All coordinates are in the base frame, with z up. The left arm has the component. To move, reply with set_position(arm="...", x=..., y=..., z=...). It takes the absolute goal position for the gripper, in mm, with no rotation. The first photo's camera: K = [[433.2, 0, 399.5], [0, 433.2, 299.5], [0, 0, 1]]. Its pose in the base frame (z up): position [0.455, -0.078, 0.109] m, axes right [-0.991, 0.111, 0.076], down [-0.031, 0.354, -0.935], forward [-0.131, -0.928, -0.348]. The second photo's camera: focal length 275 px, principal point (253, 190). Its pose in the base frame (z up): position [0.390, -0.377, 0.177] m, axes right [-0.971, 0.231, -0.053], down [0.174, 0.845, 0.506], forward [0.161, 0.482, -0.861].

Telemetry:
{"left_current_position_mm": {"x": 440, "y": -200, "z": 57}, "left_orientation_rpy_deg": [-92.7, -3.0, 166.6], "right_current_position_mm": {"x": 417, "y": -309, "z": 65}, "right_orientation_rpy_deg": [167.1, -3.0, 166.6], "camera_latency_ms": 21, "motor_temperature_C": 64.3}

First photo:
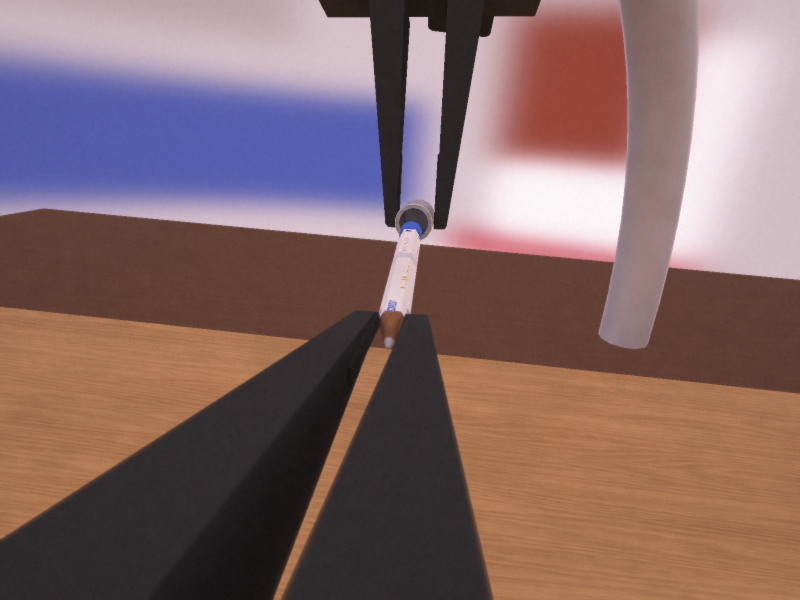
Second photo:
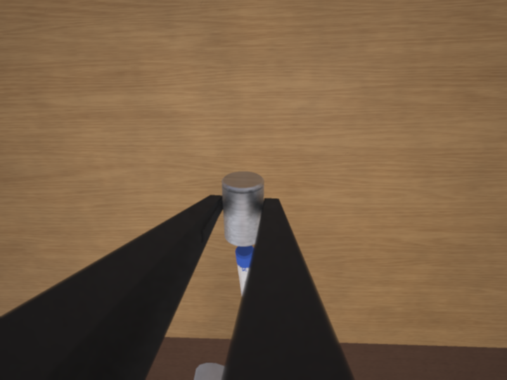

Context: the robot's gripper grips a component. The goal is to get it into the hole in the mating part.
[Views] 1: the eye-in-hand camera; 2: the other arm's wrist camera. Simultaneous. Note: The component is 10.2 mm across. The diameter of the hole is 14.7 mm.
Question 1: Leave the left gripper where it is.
set_position(arm="left", x=440, y=-200, z=57)
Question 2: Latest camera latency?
21 ms
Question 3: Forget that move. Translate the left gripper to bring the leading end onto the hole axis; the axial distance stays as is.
set_position(arm="left", x=440, y=-200, z=59)
